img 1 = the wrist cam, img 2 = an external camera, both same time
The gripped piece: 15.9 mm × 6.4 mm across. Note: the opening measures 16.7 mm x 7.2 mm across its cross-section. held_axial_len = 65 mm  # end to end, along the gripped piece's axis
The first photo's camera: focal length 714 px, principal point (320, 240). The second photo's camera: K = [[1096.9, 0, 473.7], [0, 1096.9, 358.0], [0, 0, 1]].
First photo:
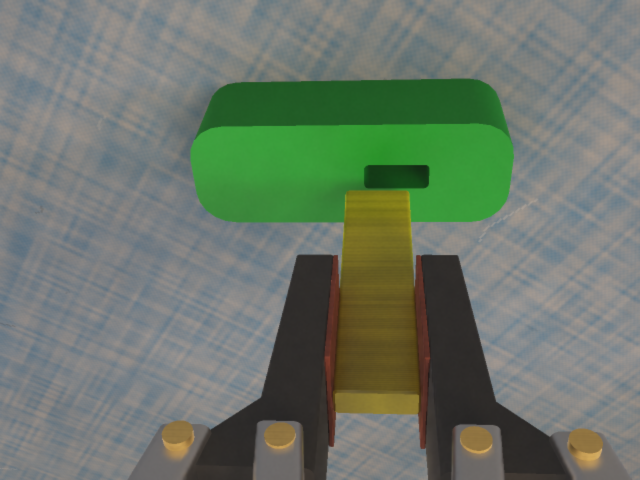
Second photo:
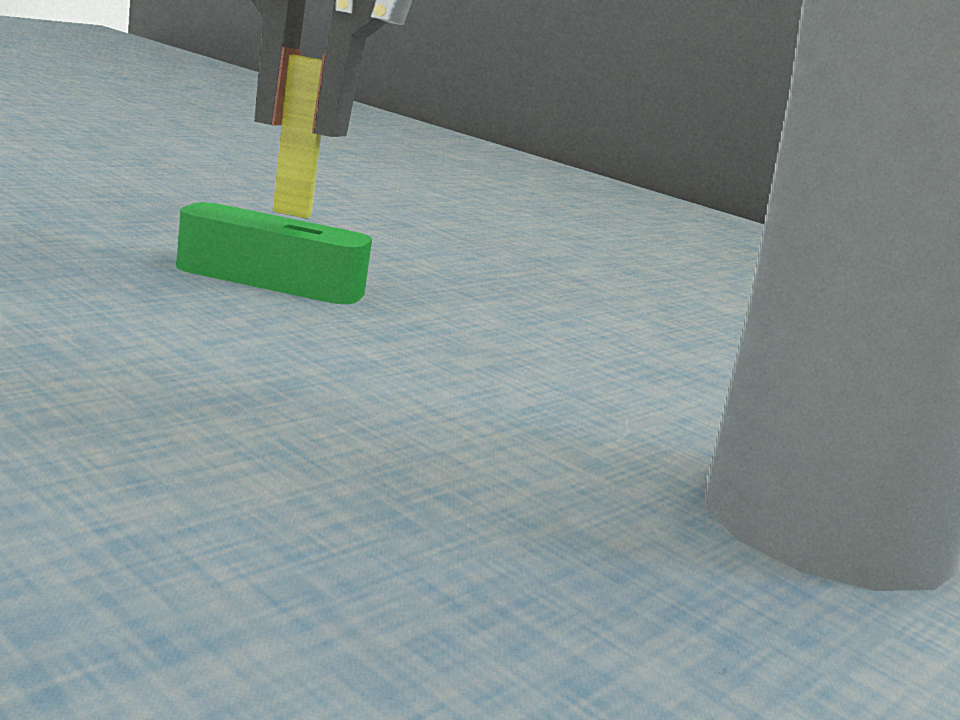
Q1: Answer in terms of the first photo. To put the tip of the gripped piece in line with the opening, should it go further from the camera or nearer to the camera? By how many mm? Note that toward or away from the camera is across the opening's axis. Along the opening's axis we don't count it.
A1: 3 mm nearer
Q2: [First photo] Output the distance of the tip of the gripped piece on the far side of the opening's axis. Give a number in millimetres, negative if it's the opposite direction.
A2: +3
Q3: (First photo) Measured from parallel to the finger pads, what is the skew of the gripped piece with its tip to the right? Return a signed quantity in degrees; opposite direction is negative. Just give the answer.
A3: 0
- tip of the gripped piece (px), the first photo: (377, 200)
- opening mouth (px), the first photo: (396, 176)
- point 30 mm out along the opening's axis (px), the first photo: (398, 249)
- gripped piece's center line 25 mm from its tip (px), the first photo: (377, 262)
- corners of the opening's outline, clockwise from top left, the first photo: (363, 165), (429, 164), (428, 188), (364, 188)
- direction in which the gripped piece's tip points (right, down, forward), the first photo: [0.07, -0.61, 0.79]
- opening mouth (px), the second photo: (303, 229)
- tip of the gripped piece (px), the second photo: (291, 214)
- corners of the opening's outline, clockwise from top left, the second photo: (282, 227), (287, 224), (324, 231), (319, 234)
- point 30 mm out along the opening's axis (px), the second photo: (311, 160)
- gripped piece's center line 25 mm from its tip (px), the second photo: (298, 156)
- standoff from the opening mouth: 6 mm
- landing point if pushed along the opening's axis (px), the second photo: (290, 228)
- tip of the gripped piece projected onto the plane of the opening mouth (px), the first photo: (377, 186)
